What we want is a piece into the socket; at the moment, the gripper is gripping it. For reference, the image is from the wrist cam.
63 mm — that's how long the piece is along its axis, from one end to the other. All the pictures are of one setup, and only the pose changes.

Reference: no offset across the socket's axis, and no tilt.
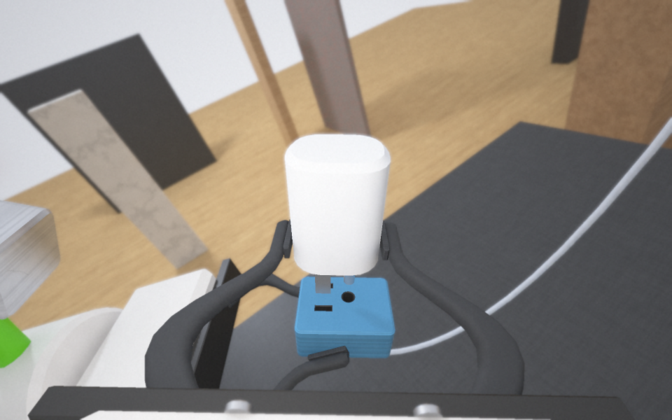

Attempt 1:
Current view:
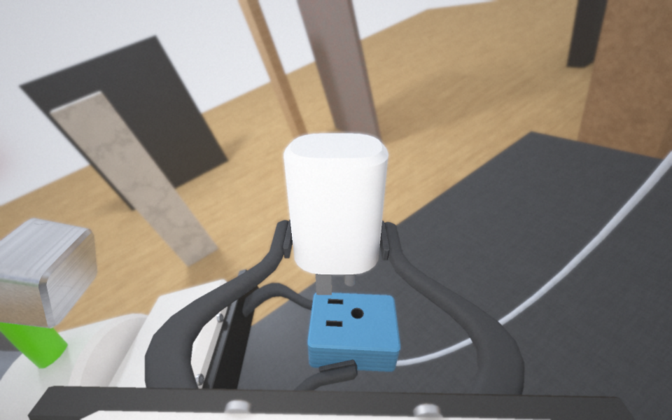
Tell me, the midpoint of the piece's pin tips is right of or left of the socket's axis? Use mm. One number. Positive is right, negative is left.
-5

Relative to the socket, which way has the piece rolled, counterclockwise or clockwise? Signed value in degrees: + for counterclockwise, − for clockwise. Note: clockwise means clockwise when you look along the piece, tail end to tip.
2

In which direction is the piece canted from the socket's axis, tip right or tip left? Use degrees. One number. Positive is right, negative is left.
1
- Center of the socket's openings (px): [345, 312]
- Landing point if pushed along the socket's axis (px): [335, 318]
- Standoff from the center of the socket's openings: 25 mm

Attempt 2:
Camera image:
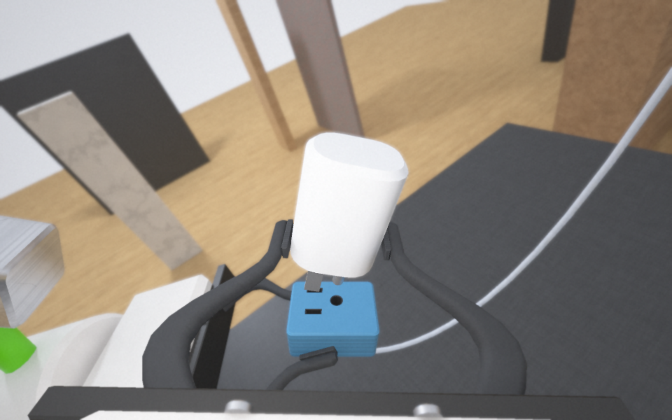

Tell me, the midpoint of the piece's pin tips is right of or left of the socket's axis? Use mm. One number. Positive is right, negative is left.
0

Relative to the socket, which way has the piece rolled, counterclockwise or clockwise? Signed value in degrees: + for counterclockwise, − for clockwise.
-1

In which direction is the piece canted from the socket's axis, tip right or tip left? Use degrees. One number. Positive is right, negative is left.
-11
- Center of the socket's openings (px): [324, 300]
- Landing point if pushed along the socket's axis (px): [324, 309]
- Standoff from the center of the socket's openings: 21 mm

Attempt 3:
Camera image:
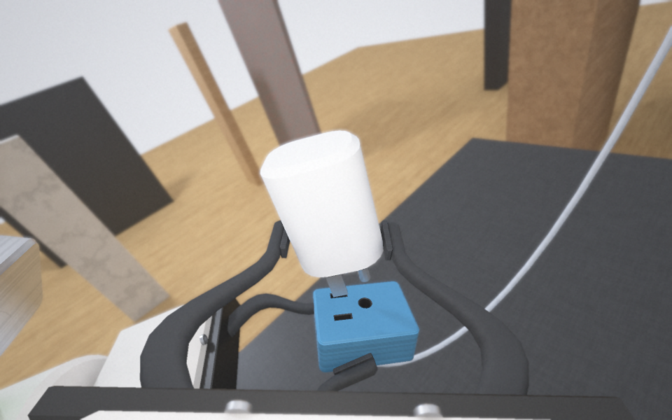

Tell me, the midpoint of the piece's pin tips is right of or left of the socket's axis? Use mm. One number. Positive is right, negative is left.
0

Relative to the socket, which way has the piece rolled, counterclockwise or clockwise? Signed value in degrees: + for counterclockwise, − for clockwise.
-8

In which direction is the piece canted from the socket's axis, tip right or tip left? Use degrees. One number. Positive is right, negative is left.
15
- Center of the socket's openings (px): [352, 304]
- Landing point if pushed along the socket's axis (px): [351, 301]
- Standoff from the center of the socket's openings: 12 mm

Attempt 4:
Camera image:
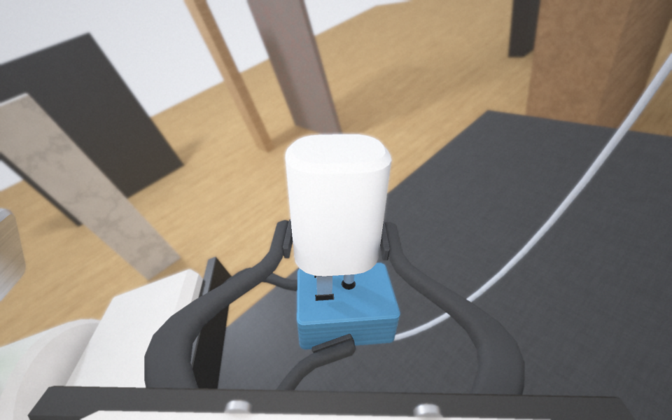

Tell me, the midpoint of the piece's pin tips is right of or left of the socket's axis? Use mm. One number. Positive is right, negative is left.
0

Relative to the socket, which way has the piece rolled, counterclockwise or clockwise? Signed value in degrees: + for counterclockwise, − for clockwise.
0

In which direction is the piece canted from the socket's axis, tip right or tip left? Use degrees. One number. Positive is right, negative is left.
0
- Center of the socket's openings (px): [335, 284]
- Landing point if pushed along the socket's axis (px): [335, 284]
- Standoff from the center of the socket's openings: 2 mm

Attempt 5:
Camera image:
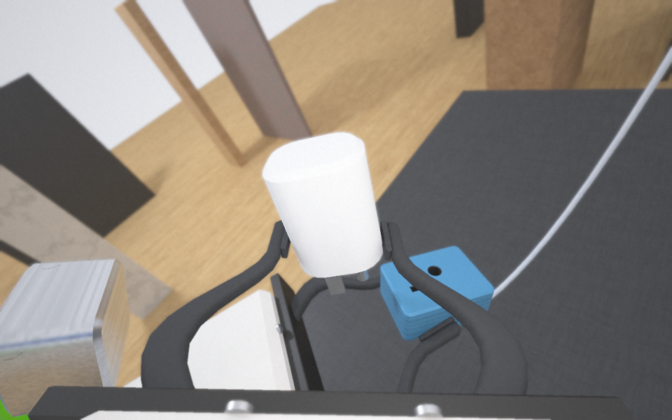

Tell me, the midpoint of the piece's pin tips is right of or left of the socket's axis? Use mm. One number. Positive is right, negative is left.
-32

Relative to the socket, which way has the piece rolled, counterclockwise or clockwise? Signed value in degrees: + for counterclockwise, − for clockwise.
-15

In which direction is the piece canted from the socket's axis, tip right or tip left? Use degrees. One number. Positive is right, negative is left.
8
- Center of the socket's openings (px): [422, 274]
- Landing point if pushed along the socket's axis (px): [350, 289]
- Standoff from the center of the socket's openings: 6 mm

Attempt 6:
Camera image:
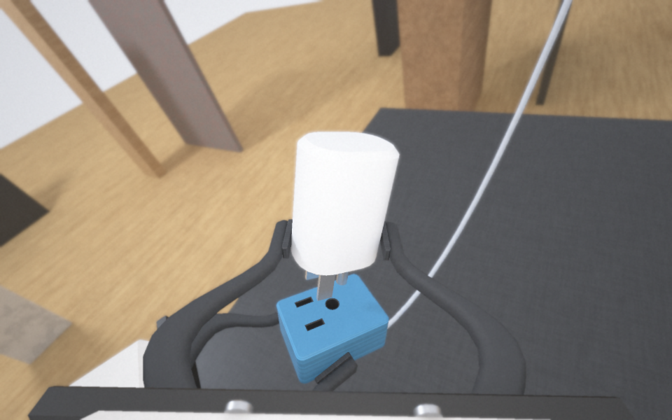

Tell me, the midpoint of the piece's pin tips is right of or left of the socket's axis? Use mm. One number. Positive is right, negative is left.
4

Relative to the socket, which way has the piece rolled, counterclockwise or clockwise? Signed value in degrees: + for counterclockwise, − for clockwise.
-1

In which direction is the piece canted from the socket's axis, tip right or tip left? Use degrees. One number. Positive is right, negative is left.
-7
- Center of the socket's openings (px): [320, 308]
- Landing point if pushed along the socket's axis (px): [329, 302]
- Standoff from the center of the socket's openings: 11 mm

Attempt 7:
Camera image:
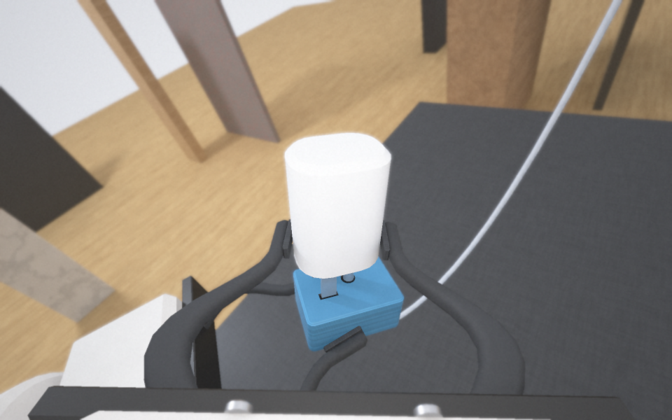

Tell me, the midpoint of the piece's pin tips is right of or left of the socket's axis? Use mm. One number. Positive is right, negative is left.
0

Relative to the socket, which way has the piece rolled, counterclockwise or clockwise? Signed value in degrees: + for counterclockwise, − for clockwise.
0

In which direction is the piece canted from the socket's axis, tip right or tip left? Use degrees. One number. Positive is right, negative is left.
0
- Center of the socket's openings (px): [335, 280]
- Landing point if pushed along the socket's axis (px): [335, 281]
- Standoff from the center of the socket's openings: 0 mm
